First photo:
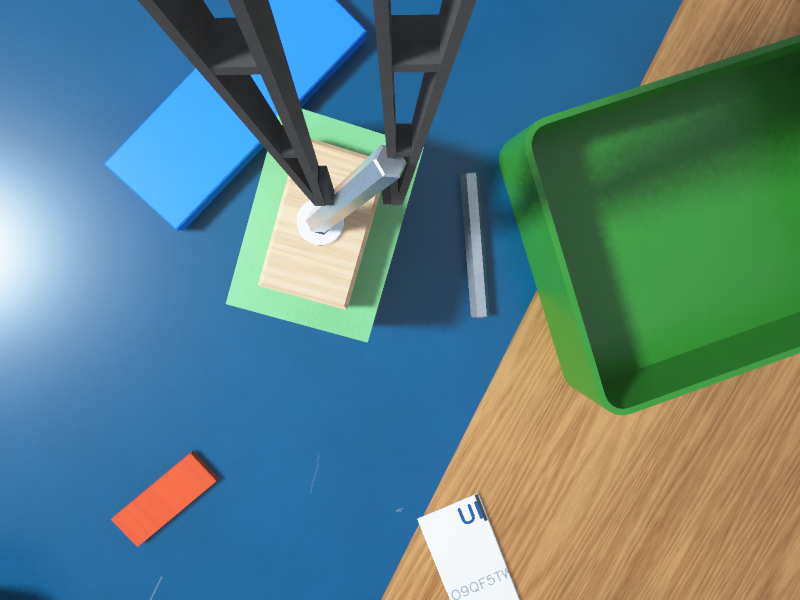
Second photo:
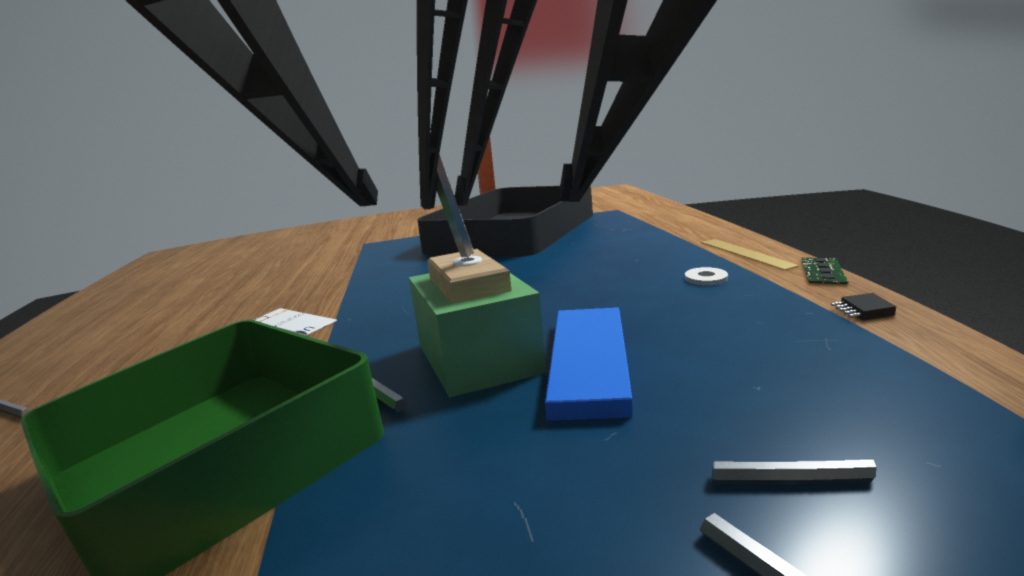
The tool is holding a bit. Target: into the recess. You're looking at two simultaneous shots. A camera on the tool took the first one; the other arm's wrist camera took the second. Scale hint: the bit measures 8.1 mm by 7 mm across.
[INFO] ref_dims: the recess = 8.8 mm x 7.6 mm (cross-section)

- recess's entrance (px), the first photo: (320, 221)
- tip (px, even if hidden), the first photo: (317, 221)
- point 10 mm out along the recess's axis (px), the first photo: (318, 220)
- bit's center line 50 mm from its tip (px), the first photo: (374, 174)
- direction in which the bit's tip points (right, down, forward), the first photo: [-0.40, 0.10, 0.91]
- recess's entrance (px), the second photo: (466, 259)
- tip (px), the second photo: (467, 253)
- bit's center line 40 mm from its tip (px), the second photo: (443, 186)
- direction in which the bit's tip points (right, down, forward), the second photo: [0.24, 0.76, 0.60]
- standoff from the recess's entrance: 3 mm
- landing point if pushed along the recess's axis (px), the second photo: (468, 259)
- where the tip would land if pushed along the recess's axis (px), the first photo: (318, 221)

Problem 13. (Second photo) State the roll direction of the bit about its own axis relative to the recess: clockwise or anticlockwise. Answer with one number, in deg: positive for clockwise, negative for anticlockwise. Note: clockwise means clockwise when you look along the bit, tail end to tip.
-17

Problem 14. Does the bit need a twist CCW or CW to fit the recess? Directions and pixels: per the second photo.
It needs a 17° twist CW.

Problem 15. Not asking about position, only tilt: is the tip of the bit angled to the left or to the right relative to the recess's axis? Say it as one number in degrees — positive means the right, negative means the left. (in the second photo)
+11

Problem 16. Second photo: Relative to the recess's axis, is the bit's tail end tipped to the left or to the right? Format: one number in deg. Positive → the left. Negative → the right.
+11

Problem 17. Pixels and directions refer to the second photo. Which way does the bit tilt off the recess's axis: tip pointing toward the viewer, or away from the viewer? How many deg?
away, 19°

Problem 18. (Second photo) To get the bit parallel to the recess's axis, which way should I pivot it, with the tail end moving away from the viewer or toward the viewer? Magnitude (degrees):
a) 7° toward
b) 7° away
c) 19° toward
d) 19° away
d
